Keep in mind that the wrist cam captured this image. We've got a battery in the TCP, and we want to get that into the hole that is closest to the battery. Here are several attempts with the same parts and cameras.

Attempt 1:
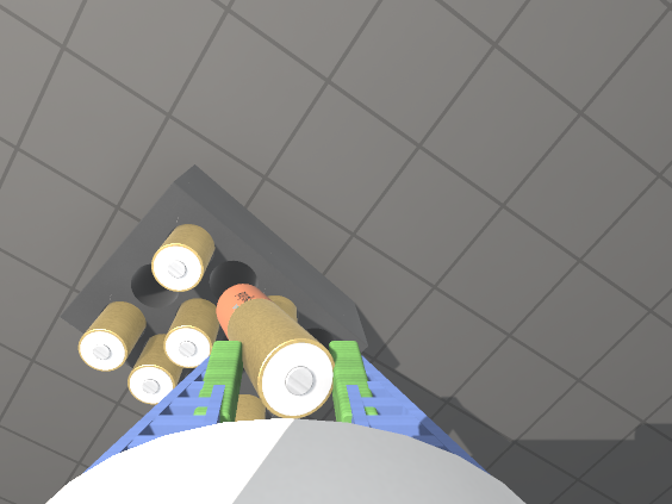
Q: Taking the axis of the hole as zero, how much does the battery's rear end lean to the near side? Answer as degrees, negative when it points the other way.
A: 17

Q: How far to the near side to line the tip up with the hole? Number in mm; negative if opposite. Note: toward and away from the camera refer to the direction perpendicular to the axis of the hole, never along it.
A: -2.3

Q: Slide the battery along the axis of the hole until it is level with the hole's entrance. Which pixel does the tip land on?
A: [247, 281]

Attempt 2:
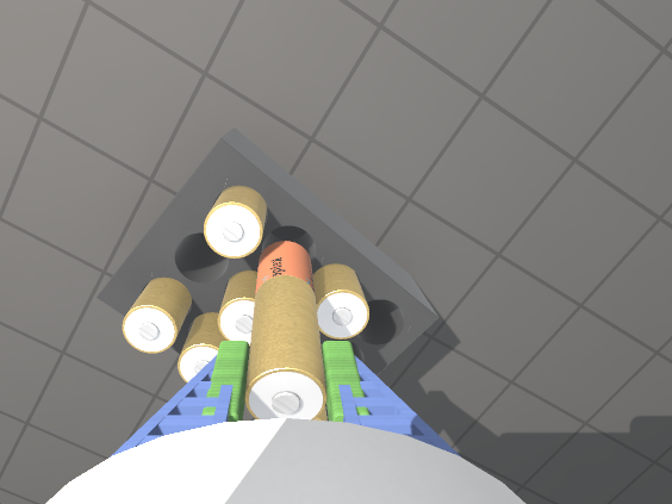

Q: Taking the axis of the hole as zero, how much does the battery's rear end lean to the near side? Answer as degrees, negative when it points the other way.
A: -7

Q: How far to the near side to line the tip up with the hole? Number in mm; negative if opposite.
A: 2.2

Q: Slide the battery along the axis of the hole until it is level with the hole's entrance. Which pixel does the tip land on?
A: [284, 256]

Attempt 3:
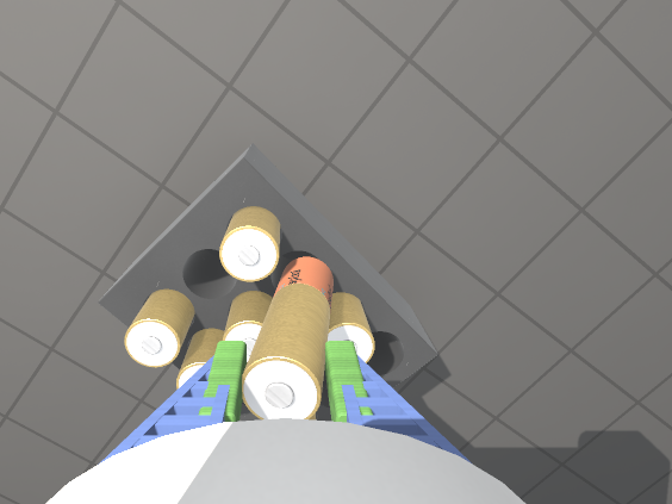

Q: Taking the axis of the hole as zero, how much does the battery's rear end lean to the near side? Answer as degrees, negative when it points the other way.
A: 1

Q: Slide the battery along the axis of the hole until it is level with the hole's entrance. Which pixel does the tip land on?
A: [307, 276]

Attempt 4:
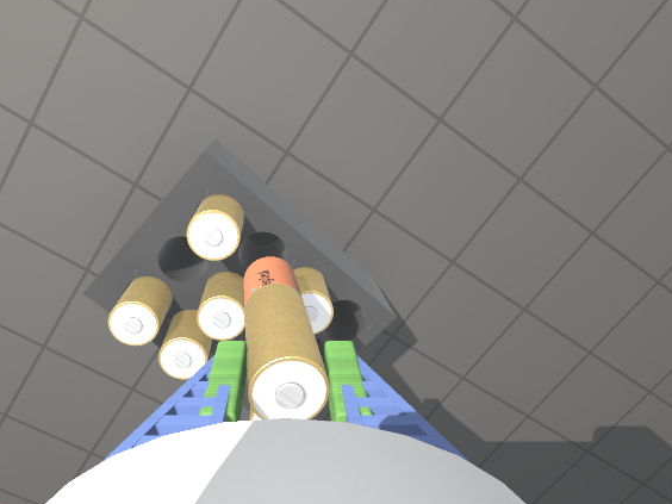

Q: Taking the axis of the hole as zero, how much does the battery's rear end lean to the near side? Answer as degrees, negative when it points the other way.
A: 0

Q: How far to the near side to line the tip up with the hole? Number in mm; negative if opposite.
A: 1.4

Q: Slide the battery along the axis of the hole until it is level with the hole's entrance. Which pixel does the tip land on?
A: [269, 258]

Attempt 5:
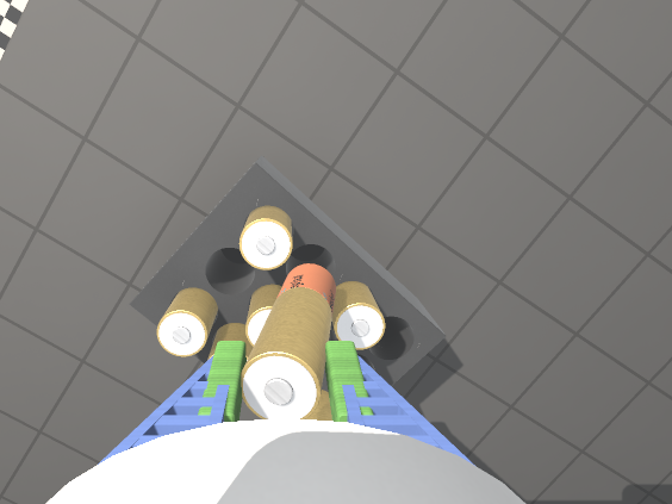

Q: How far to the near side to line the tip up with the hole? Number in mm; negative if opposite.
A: 1.0

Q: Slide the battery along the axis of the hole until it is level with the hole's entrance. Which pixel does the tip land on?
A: [307, 270]

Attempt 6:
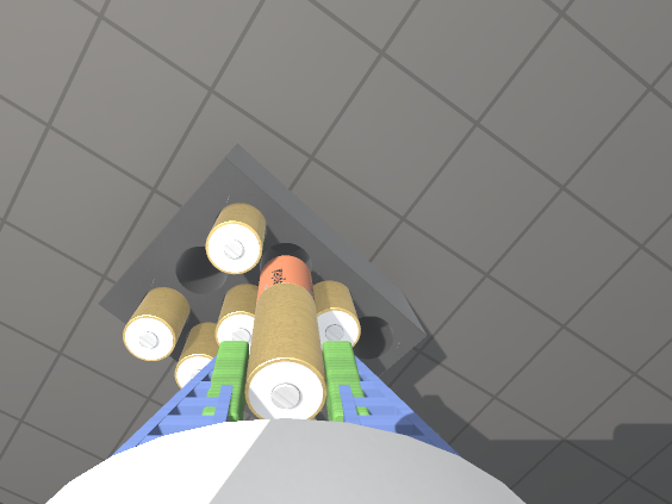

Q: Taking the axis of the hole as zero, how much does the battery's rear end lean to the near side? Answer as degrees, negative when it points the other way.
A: 0

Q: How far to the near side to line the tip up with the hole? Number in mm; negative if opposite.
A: 0.0

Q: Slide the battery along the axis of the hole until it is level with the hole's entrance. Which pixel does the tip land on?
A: [285, 267]

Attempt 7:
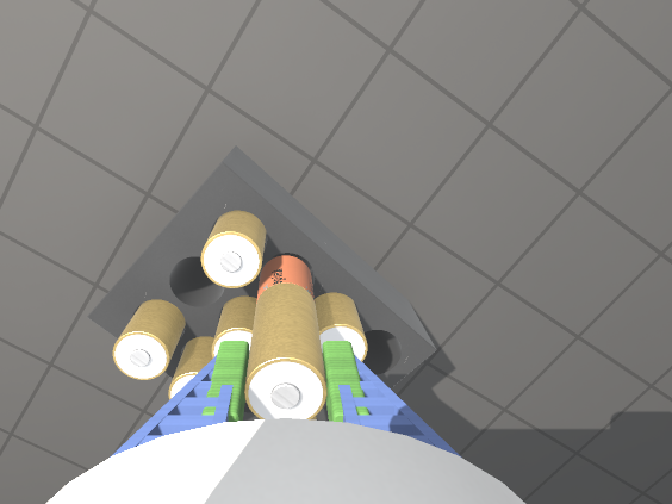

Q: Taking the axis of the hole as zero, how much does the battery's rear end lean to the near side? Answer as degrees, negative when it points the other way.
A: 0

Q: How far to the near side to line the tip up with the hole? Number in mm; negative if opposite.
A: 0.1

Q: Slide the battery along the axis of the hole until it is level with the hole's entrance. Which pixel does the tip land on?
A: [285, 278]

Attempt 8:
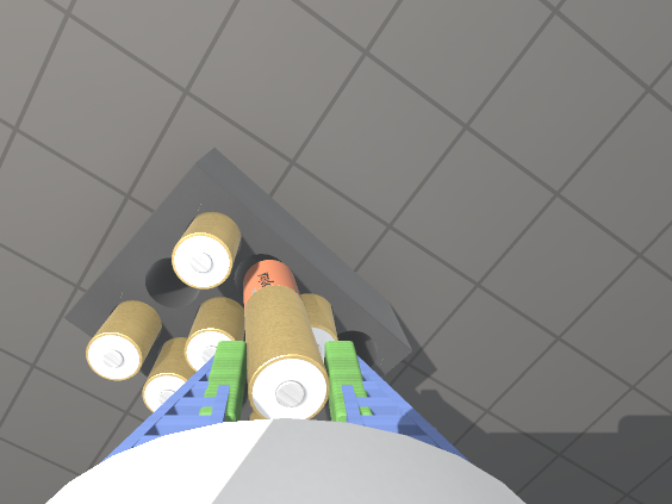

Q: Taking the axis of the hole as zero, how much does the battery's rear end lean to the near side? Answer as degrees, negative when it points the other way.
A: 3

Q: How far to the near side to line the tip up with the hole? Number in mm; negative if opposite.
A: 0.9

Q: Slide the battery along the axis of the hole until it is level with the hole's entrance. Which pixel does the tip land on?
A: [269, 282]
